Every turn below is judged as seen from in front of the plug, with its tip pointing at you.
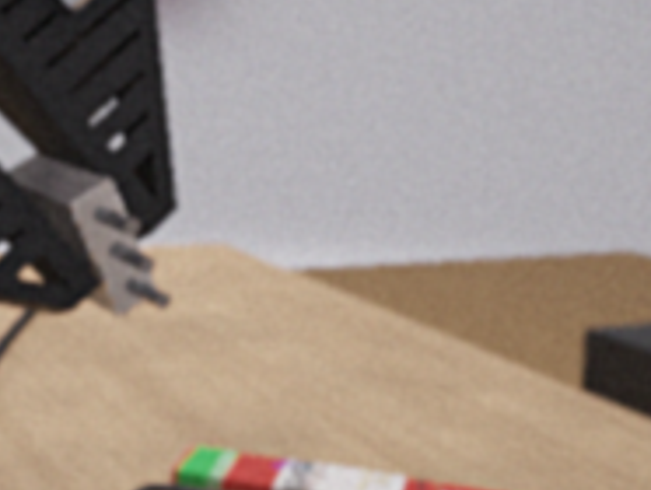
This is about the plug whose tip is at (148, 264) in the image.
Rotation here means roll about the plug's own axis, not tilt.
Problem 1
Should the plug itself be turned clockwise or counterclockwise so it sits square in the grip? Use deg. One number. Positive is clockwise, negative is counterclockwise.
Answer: -12

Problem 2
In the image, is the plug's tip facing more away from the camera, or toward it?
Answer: Toward
